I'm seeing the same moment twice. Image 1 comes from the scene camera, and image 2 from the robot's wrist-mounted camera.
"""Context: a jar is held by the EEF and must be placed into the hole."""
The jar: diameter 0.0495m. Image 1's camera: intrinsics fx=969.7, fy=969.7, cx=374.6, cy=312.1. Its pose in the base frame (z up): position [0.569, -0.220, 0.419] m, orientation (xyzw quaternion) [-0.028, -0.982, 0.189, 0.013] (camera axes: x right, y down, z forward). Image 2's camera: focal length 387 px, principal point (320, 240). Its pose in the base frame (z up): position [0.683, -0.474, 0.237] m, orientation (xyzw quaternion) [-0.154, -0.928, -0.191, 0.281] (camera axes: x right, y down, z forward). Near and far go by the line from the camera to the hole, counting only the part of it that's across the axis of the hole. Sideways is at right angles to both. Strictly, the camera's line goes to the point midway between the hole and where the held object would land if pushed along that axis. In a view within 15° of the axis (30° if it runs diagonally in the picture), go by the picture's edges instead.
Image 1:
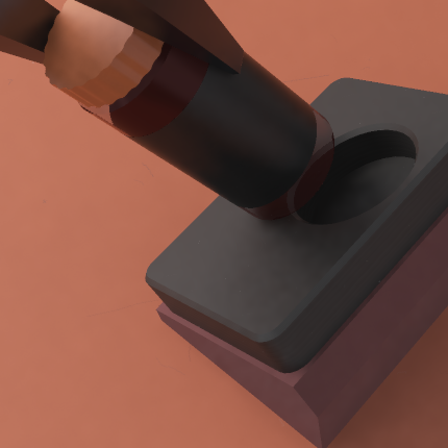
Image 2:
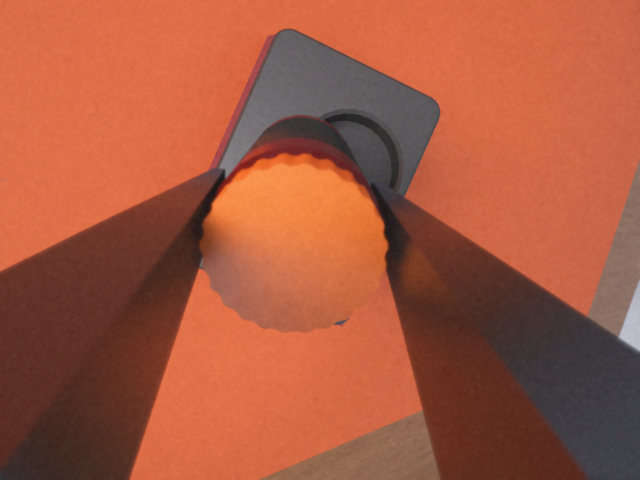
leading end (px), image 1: (287, 166)
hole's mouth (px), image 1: (351, 172)
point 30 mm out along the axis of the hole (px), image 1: (316, 114)
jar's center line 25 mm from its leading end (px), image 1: (247, 137)
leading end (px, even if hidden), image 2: (301, 166)
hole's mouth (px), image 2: (349, 165)
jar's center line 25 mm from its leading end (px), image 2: (300, 179)
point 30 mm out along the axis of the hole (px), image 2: (359, 155)
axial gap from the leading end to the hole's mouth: 9 mm
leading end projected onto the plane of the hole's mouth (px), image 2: (301, 169)
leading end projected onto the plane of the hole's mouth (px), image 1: (298, 182)
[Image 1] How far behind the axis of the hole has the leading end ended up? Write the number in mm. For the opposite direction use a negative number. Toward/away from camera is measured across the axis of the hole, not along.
15
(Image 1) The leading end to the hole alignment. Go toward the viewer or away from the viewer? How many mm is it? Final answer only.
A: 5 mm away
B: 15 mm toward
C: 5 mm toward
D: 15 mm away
B
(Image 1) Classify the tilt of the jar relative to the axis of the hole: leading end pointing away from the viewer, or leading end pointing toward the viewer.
away
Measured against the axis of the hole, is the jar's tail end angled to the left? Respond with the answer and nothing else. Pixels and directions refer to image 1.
yes
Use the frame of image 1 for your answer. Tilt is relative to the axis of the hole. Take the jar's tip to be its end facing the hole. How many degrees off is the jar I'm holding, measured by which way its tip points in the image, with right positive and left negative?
15°
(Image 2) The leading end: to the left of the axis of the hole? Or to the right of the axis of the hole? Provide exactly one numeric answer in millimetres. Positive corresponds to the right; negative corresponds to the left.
-25
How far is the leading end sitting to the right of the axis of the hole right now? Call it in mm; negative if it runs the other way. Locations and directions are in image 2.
-25
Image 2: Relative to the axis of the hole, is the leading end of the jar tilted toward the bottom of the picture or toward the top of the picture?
up
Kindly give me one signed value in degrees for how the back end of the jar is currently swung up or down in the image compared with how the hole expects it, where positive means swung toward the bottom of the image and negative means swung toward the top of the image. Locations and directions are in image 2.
+20°
